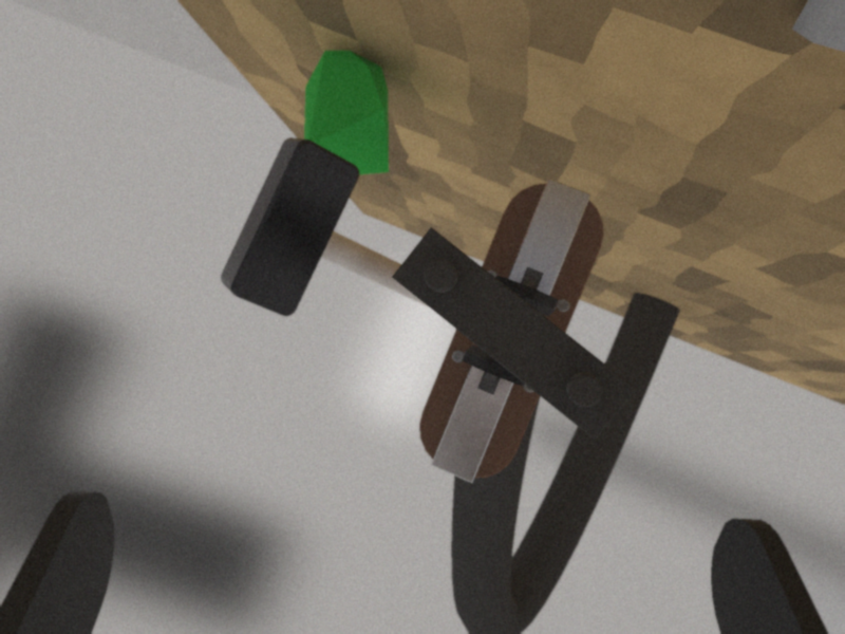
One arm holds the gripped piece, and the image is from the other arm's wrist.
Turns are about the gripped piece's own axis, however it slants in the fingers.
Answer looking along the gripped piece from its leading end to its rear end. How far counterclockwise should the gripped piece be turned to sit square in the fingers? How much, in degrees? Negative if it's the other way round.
+16.3
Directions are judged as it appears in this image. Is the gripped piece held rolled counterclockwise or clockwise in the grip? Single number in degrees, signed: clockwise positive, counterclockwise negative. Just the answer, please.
+16.3
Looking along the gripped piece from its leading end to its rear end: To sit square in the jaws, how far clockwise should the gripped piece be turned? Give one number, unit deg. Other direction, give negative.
-16.3
